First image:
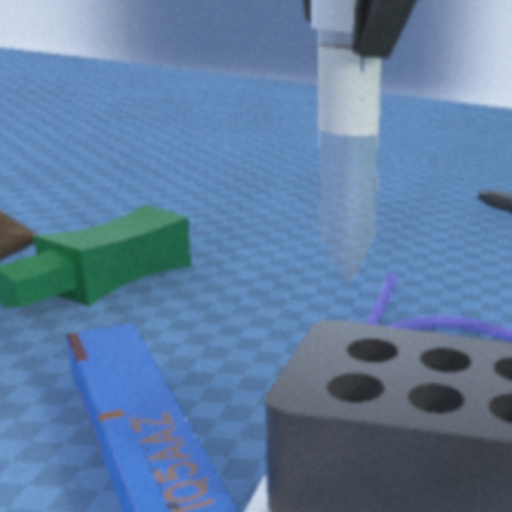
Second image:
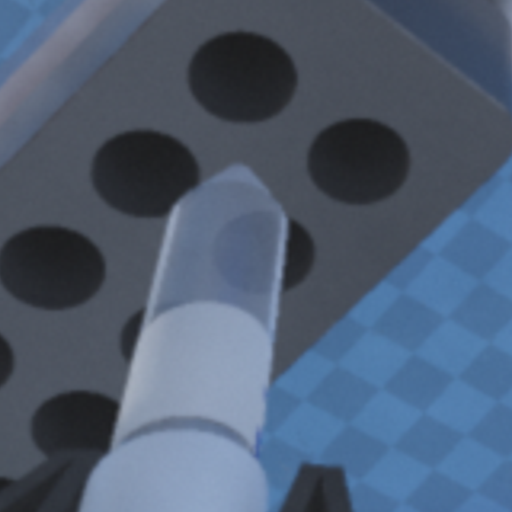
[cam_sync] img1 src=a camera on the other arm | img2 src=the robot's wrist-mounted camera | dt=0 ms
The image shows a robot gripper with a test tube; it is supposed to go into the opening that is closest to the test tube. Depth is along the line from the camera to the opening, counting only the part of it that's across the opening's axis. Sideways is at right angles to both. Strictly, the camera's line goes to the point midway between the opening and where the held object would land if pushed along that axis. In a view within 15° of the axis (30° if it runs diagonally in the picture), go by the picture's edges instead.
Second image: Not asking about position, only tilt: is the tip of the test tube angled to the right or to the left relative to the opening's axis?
Left
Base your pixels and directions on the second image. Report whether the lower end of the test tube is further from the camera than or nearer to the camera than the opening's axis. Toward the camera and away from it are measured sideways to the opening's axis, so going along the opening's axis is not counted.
Nearer
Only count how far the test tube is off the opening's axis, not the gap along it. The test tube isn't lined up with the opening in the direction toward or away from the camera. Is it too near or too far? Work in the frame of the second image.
Too near
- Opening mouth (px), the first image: (355, 387)
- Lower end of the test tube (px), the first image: (347, 278)
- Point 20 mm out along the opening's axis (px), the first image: (359, 306)
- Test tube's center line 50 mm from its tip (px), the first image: (349, 25)
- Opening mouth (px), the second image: (242, 78)
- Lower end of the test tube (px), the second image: (238, 175)
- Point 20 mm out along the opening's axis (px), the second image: (215, 161)
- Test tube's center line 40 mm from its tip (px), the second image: (191, 422)
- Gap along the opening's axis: 25.5 mm
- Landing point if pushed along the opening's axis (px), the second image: (269, 68)
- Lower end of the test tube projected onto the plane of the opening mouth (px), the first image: (343, 382)
